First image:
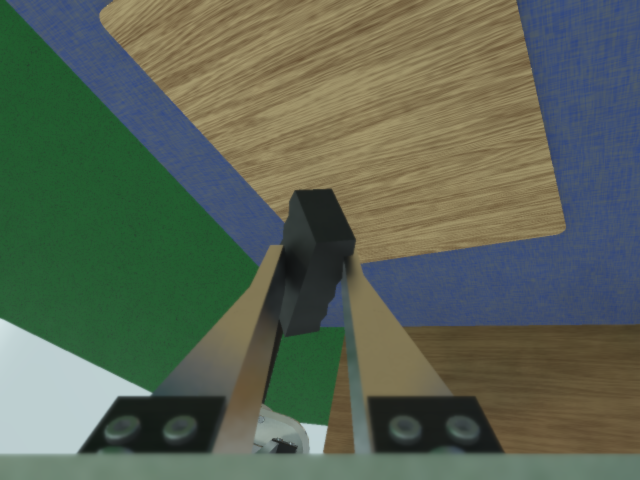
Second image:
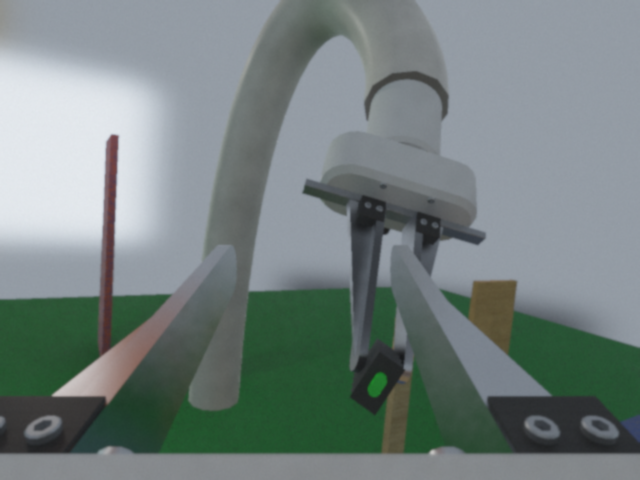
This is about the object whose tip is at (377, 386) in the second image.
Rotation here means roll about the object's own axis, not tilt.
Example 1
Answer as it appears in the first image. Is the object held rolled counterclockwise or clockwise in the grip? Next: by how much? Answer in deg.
Counterclockwise, 19°
